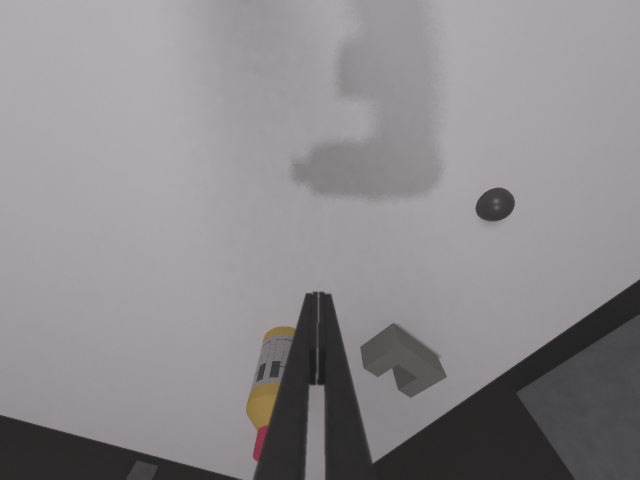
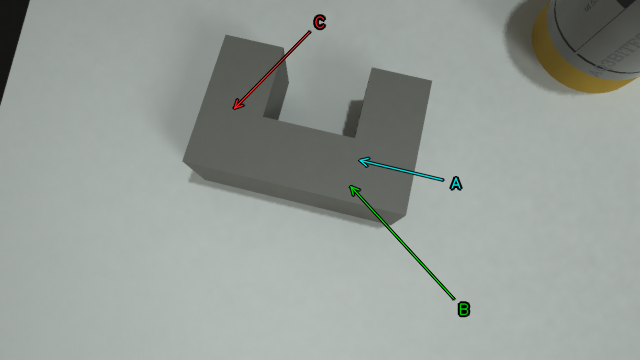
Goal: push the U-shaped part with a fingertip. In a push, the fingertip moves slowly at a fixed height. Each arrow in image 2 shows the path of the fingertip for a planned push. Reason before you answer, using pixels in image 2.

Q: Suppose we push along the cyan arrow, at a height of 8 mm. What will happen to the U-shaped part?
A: Center of mass: [309, 141]
Path: [442, 179] to [360, 160]
The line of the push goes through the center of mass.
That leaves almost no lever to turn it.
Answer: It slides along with almost no turn.
